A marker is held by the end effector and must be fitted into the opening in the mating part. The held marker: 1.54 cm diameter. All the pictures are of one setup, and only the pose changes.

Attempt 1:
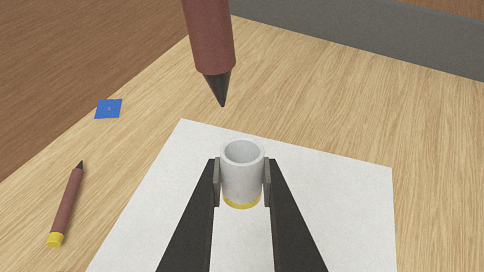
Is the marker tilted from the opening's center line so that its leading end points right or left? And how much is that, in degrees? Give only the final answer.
6° right
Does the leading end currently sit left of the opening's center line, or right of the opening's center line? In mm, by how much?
8.1 mm left
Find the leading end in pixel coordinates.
(222, 106)
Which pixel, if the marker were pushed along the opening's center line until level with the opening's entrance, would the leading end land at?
(224, 145)
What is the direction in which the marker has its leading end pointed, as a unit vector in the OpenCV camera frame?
[0.09, 0.74, 0.67]

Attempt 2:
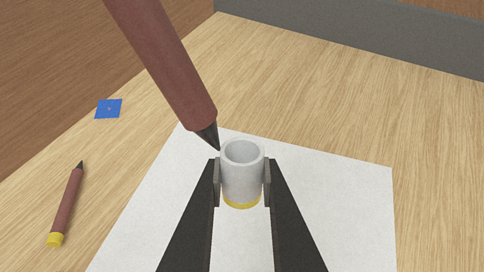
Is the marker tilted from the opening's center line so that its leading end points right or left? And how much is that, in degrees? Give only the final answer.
20° right
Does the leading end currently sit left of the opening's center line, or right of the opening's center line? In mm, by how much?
10.4 mm left
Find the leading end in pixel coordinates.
(219, 150)
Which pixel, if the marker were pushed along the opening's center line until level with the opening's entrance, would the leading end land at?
(219, 150)
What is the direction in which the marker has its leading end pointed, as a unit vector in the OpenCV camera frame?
[0.34, 0.68, 0.65]

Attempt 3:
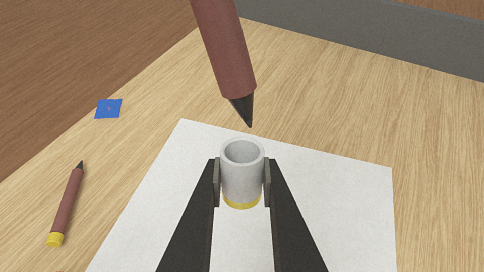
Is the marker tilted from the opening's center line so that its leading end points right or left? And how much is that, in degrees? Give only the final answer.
15° right
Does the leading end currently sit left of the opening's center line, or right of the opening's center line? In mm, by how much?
3.5 mm right
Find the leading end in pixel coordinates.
(250, 127)
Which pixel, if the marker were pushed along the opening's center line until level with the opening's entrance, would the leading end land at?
(249, 140)
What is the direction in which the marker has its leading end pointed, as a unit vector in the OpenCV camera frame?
[0.25, 0.78, 0.57]

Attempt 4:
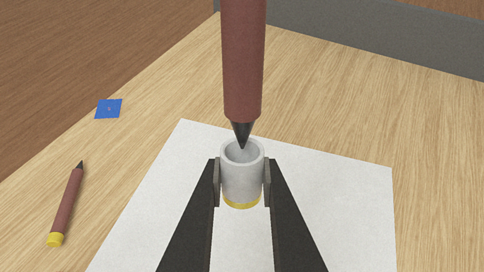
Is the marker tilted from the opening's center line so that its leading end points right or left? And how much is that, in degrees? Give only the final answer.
0°
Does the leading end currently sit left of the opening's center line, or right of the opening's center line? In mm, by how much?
0.0 mm
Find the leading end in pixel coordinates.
(242, 148)
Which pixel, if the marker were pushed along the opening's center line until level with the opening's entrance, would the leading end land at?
(242, 149)
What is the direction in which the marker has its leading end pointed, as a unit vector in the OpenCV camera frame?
[-0.01, 0.78, 0.63]

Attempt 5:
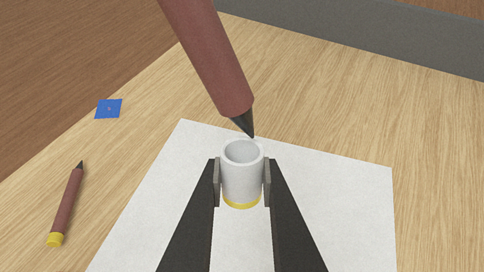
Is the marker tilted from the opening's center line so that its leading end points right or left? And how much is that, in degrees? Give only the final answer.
21° right
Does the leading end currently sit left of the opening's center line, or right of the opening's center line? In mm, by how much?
4.6 mm right
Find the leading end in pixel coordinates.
(252, 137)
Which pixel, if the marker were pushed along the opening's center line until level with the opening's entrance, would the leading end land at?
(252, 149)
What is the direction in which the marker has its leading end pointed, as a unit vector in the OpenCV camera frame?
[0.35, 0.67, 0.65]

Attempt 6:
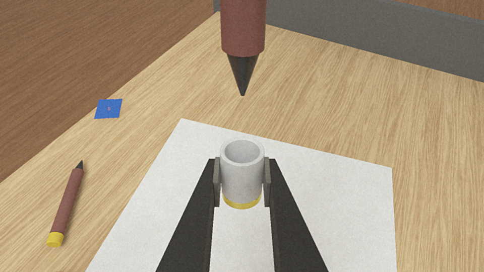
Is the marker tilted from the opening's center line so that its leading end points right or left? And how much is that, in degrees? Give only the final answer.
0°
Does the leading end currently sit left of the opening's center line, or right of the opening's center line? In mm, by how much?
0.0 mm
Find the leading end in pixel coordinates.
(242, 95)
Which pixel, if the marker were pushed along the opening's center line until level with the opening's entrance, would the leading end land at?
(242, 149)
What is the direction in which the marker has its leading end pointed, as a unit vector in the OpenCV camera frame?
[-0.01, 0.78, 0.63]

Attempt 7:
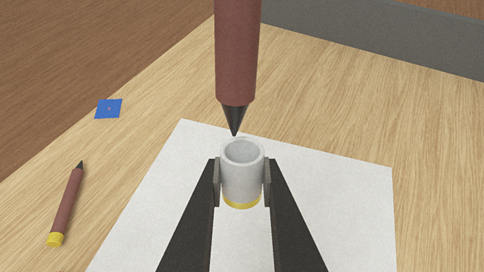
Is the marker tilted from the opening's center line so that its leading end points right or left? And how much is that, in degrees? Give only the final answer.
2° left
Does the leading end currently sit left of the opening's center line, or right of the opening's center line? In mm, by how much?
3.5 mm left
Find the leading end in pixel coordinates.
(234, 135)
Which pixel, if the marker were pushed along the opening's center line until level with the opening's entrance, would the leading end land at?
(234, 153)
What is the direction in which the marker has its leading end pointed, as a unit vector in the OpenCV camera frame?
[-0.04, 0.78, 0.62]

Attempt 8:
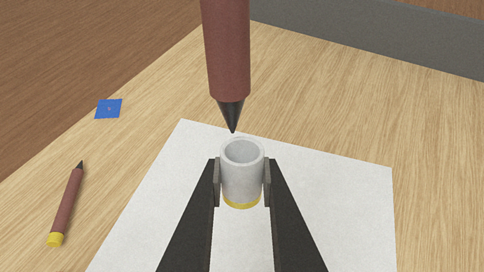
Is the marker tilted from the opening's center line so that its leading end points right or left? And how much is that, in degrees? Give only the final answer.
2° right
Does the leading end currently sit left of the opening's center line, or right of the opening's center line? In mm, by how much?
4.1 mm left
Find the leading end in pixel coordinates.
(232, 132)
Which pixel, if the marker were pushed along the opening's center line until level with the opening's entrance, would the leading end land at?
(233, 157)
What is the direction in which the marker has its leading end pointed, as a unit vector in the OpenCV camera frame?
[0.03, 0.77, 0.63]
